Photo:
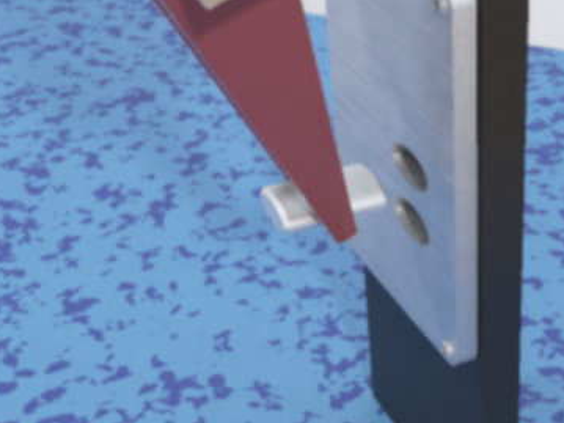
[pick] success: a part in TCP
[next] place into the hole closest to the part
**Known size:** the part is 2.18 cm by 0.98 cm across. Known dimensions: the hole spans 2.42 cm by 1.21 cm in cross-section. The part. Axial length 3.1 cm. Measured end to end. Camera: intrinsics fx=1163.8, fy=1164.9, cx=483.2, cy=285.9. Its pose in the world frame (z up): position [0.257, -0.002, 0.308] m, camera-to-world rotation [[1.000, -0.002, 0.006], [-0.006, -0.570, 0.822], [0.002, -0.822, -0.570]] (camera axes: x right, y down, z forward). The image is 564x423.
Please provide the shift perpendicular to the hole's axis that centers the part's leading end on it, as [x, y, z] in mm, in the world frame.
[-2.0, 3.7, 0.2]
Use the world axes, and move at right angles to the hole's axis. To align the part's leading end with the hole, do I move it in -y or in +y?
+y
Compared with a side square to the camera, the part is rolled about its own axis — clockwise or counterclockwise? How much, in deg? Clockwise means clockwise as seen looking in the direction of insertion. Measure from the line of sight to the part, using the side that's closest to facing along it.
33° clockwise
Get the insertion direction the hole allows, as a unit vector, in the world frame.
[0.88, 0.48, 0.00]
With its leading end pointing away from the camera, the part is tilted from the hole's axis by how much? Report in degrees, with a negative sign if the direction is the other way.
0
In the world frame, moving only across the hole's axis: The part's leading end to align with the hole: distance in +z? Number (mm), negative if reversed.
0
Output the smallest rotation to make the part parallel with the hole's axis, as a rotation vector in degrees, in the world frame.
[0, 0, 0]
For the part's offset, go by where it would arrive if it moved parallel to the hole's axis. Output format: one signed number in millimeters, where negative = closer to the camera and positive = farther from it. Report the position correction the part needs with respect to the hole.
3
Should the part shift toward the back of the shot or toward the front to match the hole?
Toward the back
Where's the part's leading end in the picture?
(373, 184)
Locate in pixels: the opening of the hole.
(409, 167)
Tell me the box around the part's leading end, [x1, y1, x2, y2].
[359, 166, 387, 203]
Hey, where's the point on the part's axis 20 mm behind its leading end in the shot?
(309, 201)
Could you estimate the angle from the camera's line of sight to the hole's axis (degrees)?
68
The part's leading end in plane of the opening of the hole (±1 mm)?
no
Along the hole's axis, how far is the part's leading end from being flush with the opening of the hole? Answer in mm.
14 mm
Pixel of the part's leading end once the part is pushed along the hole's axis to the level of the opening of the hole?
(415, 173)
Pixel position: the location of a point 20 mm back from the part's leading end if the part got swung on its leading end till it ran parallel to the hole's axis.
(309, 201)
